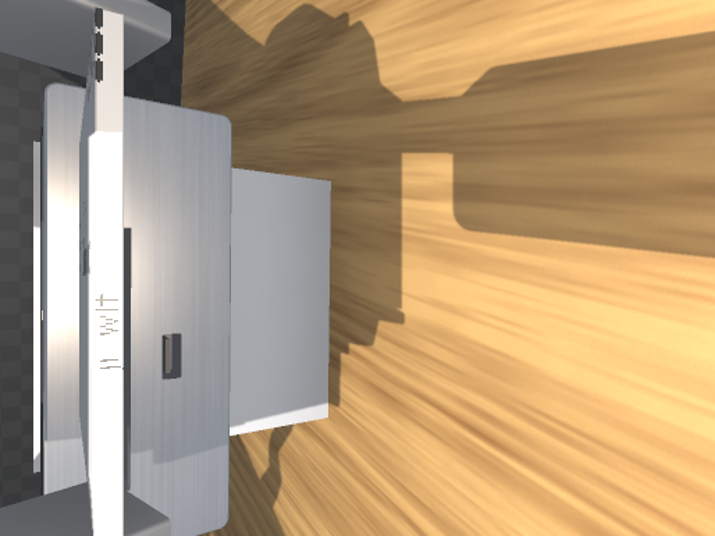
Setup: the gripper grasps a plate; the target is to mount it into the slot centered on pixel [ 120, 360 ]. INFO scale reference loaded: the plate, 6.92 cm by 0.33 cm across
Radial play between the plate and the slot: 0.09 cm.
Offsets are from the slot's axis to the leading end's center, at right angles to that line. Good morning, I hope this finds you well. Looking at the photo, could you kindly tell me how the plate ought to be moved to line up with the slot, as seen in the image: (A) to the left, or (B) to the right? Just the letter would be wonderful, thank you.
B

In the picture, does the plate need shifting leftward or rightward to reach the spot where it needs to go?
It needs shifting rightward.

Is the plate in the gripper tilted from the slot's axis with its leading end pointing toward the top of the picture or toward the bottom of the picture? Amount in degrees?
down, 1.4 degrees

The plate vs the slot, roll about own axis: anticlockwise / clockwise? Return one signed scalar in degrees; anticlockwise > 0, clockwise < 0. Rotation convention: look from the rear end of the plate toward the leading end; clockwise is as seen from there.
0.0

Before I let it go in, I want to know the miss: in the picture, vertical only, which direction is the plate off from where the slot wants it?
Up

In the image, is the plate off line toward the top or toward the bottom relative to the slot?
Toward the top

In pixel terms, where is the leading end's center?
(86, 279)

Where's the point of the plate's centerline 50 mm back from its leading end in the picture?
(99, 279)

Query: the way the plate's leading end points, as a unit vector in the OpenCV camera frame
[-0.53, 0.00, 0.85]

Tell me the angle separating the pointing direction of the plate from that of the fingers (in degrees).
72.1 degrees

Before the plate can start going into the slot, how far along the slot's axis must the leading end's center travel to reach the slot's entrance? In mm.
Can't tell exactly from nearly end-on: probably 0 to 8 mm. A side view would settle it.

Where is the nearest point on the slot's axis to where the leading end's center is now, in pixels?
(121, 361)

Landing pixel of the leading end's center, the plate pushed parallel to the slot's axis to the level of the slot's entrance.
(86, 279)
